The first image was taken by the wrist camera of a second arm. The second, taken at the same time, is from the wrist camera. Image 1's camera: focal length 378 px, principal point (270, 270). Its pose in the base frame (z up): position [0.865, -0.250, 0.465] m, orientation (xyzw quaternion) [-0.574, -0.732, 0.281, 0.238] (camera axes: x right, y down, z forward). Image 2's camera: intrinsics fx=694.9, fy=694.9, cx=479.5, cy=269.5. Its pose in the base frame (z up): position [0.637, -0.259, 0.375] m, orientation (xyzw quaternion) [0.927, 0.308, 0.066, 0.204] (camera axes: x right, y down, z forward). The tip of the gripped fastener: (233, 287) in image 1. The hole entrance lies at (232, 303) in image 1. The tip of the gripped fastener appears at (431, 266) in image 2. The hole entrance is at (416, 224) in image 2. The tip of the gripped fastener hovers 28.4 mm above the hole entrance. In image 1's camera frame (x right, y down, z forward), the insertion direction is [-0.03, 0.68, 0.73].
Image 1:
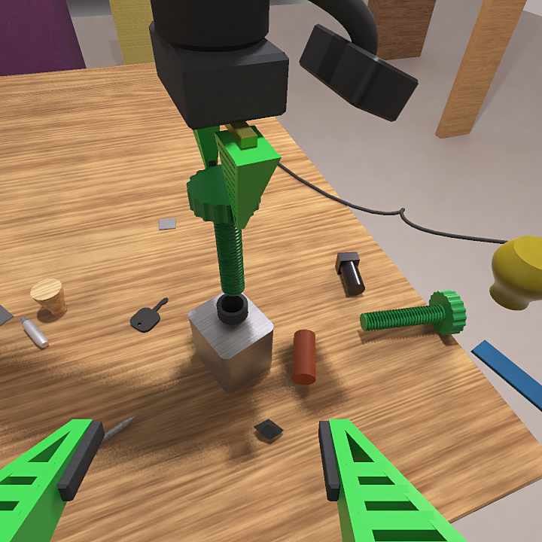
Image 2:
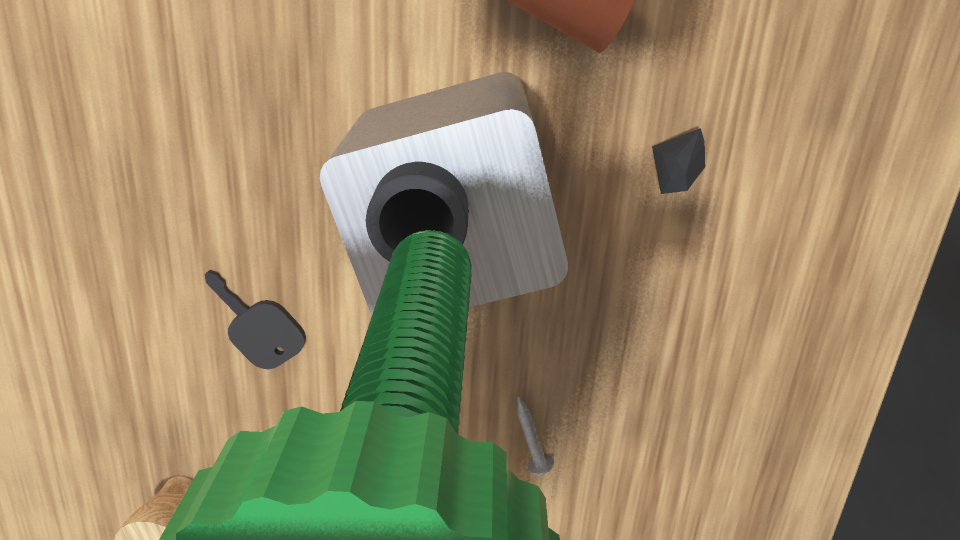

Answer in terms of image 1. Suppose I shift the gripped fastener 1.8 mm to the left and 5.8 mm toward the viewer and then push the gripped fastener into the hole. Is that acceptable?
Not yet. That move goes the wrong way. Shift the gripped fastener 1.8 mm to the left and 5.8 mm away from the viewer. Then push it straight in.
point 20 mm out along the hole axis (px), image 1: (231, 289)
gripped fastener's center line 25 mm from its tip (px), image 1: (231, 267)
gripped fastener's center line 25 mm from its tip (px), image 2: (421, 317)
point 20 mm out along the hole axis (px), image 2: (409, 253)
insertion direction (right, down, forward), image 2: [0.00, -0.42, 0.91]
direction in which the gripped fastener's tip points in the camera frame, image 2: [0.02, -0.43, 0.90]
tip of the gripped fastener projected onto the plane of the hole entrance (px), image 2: (438, 224)
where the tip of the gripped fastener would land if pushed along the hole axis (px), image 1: (234, 308)

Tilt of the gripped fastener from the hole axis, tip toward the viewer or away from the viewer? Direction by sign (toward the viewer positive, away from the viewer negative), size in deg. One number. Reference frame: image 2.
1
